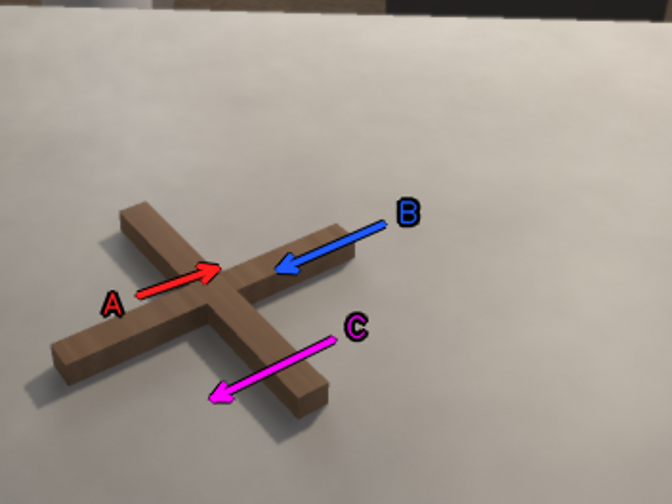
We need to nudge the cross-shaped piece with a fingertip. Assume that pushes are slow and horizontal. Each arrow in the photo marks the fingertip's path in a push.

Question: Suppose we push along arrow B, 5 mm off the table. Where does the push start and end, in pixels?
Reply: From (383, 224) to (279, 269)

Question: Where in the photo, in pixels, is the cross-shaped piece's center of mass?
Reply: (213, 298)

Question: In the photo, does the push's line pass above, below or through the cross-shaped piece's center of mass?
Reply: Through it

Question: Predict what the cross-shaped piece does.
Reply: It slides along with almost no turn.
